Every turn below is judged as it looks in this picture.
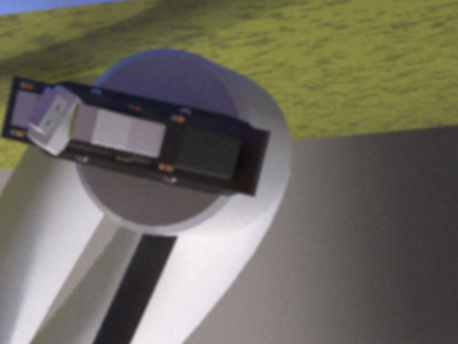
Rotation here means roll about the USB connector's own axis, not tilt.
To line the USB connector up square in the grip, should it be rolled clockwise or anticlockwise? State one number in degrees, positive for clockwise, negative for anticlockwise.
-17
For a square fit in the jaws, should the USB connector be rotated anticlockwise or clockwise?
anticlockwise
